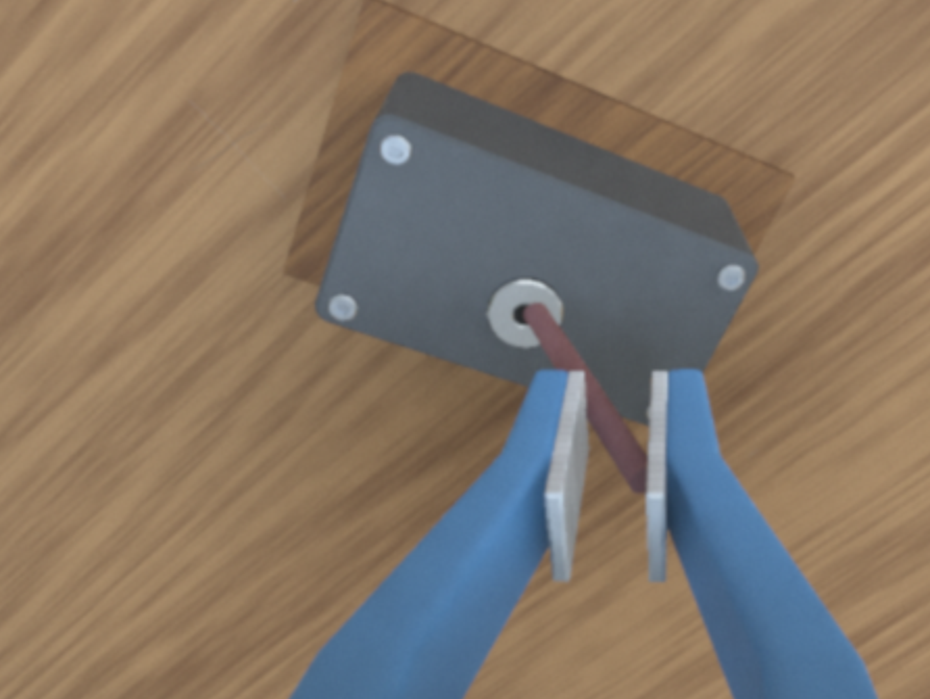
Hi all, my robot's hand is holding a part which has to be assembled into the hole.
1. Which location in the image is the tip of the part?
[535, 313]

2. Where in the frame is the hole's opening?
[525, 315]

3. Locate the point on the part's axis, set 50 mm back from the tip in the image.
[634, 464]

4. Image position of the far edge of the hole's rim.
[525, 326]

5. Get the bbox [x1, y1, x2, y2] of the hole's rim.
[512, 304, 538, 326]

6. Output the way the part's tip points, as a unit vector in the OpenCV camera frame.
[-0.37, -0.48, 0.80]

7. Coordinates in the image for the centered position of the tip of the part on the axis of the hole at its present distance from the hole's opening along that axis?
[524, 341]

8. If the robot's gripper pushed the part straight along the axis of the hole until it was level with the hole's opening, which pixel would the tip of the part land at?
[535, 288]

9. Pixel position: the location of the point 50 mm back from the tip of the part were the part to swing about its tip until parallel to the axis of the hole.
[536, 471]

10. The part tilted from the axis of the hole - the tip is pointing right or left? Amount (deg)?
Left, 16.9°

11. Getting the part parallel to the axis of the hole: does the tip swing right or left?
Right

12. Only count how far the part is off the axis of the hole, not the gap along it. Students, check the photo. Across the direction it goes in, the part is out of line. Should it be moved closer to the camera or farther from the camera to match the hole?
Farther

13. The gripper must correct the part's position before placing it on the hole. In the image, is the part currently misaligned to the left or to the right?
To the right

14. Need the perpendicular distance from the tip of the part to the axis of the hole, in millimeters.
6.6 mm
